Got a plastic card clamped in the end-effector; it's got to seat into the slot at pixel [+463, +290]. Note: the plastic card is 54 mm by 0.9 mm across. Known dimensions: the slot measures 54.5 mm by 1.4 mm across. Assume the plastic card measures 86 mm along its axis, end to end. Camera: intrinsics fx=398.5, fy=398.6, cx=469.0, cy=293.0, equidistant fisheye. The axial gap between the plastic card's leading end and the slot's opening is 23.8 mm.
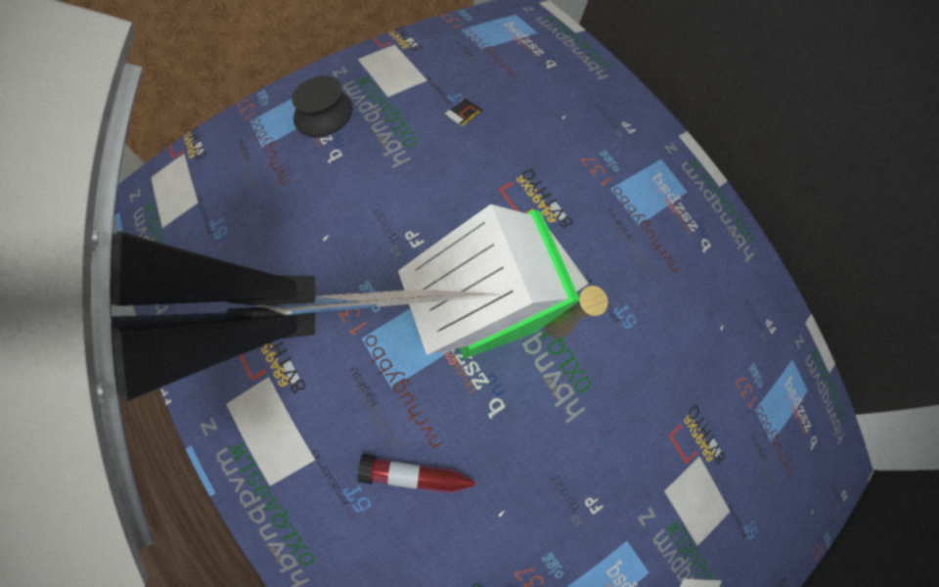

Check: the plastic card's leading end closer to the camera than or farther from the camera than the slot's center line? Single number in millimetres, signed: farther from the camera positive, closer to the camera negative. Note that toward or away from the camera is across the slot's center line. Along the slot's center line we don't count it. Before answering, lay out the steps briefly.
Leading end at [457, 292], slot at [463, 290]
Gap along the axis ≈ 23.8 mm
Pushed straight in, it lands at [487, 290]
Its miss has a component of 24.2 px closer to the camera
Scale that way ≈ 1.58 px/mm
Offset = 24.2 / 1.58 = 15.3 mm
Answer: -15.3

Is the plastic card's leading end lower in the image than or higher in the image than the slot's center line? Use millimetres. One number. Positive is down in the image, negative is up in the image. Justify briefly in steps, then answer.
Leading end at [457, 292], slot at [463, 290]
Gap along the axis ≈ 23.8 mm
Pushed straight in, it lands at [487, 290]
Its miss has a component of 1.3 px down in the image
Scale that way ≈ 1.97 px/mm
Offset = 1.3 / 1.97 = 0.7 mm
Answer: 0.7

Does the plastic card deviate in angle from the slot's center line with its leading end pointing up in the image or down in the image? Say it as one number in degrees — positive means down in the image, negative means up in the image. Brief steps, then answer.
Leading end at [457, 292]
50 mm back along its center line: [356, 299]
If it were straight, that would be at [369, 296]
The difference has a component of 2.3 px down in the image
At about 2.73 px/mm, that's 2.3 / 2.73 = 0.8 mm
Its back end leans asin(0.8 / 50) = 1° that way, so its leading end points up in the image
Answer: -1

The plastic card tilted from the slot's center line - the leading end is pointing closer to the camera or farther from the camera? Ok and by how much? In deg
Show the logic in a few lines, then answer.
If it were straight, the plastic card would be seen about 39° from end-on
It's seen about 49° from end-on
Its back end leans 49 - 39 = 10° farther from the camera, so its leading end points closer to the camera
Answer: 10° closer

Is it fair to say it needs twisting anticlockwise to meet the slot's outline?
Yes

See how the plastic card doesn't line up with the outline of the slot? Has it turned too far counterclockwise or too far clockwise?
clockwise
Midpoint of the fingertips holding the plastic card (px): [299, 304]
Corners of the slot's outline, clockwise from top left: [429, 308], [501, 266], [502, 269], [430, 311]
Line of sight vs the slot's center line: 38°
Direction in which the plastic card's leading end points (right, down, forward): [0.74, -0.06, 0.67]
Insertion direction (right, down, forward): [0.61, -0.03, 0.79]
